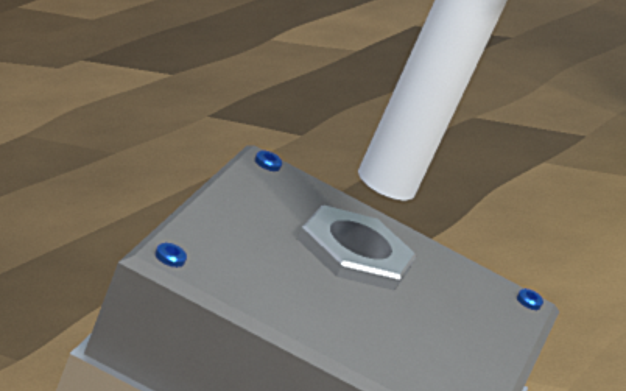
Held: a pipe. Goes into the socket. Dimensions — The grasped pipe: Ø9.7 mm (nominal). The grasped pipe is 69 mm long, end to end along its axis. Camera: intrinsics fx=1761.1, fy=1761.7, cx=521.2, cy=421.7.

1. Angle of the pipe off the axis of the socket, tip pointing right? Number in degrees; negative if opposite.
-0.1
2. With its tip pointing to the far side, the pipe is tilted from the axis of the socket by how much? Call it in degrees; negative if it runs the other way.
-0.4
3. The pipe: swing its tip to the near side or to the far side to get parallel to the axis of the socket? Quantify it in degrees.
0.4° to the far side
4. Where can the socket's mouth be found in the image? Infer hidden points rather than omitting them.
(361, 239)
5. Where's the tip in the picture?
(386, 182)
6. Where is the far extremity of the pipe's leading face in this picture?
(392, 171)
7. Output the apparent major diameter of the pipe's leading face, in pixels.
62
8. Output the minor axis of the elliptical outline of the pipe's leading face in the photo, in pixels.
25
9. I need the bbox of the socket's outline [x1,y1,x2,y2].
[329, 220, 391, 259]
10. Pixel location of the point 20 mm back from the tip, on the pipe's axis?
(437, 73)
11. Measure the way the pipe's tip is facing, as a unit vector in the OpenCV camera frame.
[-0.42, 0.77, 0.48]
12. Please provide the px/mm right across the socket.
6.3
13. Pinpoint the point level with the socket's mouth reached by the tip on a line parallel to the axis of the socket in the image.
(360, 239)
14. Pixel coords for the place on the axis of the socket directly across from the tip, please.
(387, 182)
